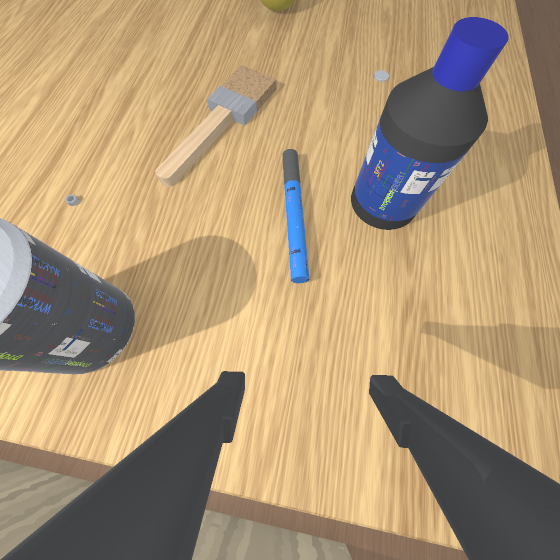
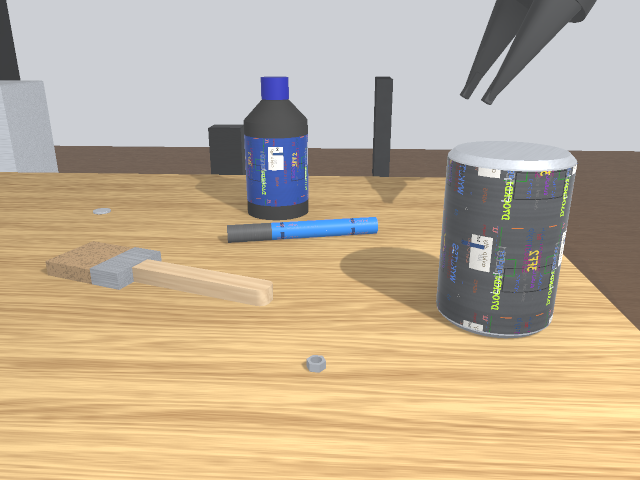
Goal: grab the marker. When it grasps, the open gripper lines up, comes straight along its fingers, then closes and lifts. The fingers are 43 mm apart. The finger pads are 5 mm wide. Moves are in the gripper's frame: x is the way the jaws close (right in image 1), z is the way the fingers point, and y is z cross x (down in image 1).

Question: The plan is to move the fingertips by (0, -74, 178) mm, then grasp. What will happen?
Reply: It's held firmly, and lifts cleanly.

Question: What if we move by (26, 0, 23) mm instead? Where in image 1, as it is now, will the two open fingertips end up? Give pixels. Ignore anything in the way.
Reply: (312, 354) and (411, 357)

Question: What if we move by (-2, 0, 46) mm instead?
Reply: (253, 334) and (336, 336)

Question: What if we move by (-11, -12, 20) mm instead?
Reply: (224, 329) and (328, 331)

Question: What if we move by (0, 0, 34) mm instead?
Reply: (254, 343) and (346, 346)

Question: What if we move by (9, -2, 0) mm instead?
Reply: (271, 375) and (396, 378)

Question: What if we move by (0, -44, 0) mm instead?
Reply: (245, 255) and (379, 258)

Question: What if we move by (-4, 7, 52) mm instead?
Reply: (250, 342) and (330, 344)

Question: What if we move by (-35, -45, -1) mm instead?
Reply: (134, 250) and (269, 253)
